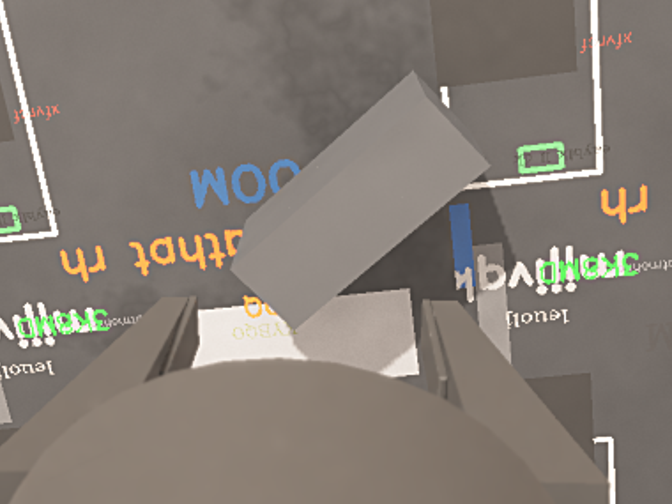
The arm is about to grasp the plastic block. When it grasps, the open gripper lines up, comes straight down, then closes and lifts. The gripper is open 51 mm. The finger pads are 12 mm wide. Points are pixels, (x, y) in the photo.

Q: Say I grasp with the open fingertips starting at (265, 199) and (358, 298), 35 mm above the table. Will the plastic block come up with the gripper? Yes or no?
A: Yes
